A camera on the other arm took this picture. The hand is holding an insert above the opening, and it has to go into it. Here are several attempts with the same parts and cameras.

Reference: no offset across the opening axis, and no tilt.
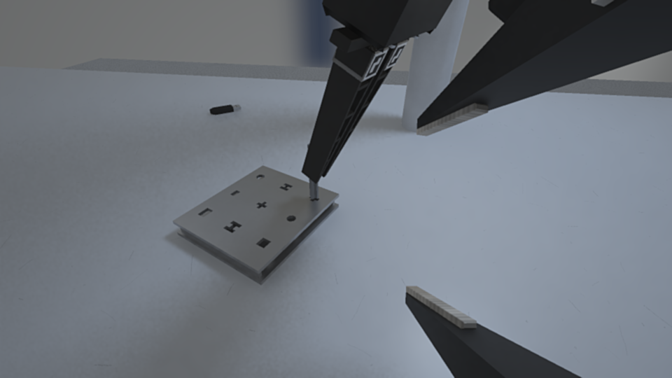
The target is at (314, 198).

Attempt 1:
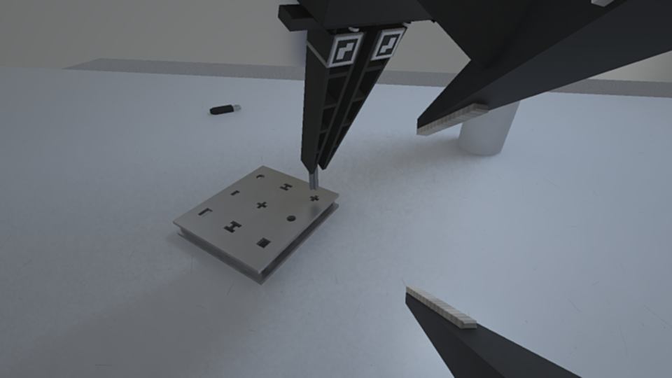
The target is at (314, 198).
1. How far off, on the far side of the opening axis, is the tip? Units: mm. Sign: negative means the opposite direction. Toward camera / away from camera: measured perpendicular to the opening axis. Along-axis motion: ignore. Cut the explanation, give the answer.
0

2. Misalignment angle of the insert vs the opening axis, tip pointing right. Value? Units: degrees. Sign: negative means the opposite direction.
0

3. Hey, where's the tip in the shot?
(314, 188)

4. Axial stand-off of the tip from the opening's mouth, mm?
11 mm

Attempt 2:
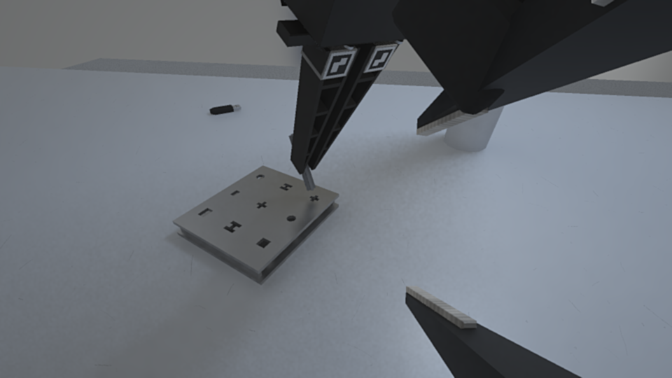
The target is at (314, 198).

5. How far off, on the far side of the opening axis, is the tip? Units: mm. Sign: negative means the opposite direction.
2

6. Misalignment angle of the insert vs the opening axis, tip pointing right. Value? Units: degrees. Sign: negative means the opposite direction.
14

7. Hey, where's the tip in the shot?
(311, 189)

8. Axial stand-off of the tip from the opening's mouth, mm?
9 mm

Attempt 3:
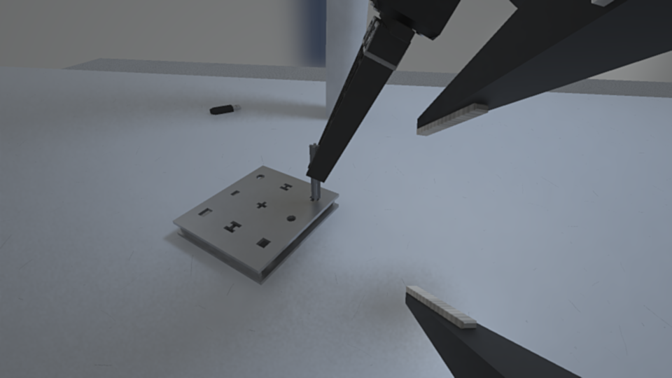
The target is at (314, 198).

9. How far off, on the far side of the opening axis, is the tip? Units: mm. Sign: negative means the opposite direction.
-4

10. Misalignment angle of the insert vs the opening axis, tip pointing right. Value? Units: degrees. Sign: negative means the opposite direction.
0

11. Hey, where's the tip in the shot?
(316, 197)

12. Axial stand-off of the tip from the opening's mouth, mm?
3 mm

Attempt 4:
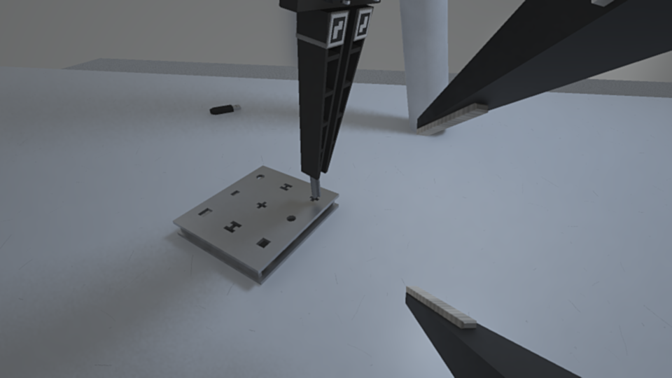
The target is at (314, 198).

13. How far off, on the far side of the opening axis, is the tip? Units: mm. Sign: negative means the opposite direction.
-5

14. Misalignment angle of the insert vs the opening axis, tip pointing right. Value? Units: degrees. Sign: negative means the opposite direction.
3

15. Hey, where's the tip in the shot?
(316, 195)

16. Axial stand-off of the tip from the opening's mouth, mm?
7 mm

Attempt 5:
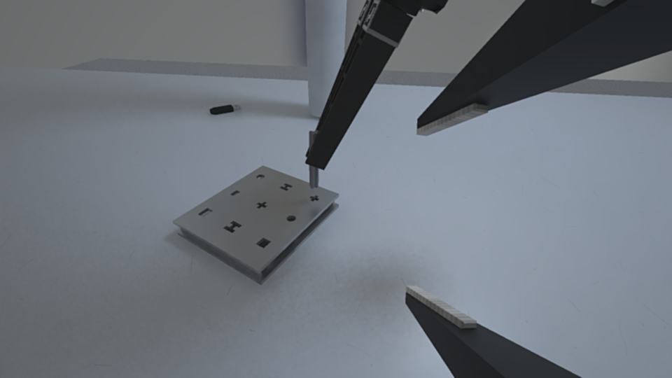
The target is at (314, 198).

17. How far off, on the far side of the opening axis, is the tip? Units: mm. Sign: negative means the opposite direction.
-1

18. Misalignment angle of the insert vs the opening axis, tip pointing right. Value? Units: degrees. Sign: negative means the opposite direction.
-2

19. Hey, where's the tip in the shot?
(313, 186)

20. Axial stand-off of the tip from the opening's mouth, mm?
14 mm

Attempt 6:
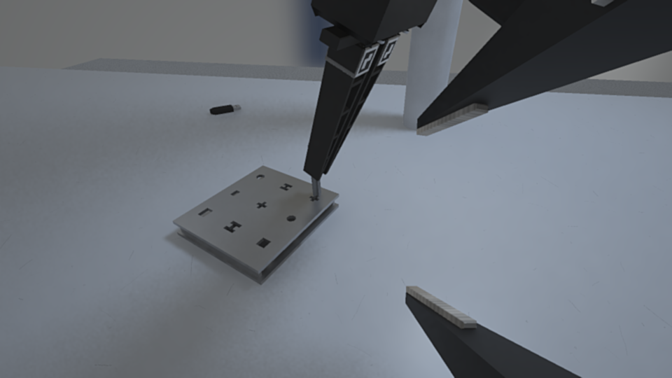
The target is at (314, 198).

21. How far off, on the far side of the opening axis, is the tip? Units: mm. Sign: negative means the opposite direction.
5

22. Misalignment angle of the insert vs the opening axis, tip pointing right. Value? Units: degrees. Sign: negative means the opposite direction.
3

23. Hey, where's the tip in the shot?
(317, 194)

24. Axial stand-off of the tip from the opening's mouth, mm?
0 mm

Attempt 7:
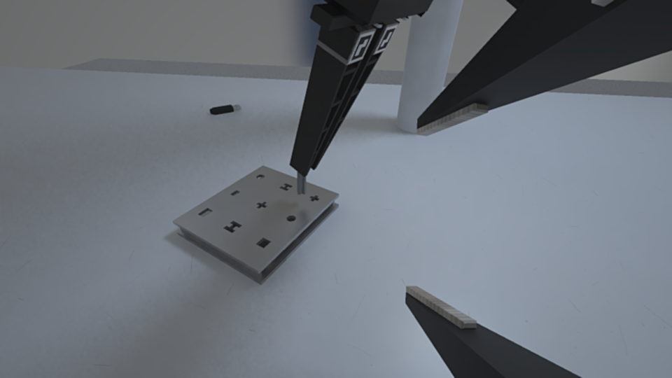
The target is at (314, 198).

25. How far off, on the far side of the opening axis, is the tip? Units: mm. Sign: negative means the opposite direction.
-6

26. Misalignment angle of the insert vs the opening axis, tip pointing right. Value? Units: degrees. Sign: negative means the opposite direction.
-4

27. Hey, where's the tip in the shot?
(301, 192)

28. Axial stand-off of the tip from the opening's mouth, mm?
11 mm
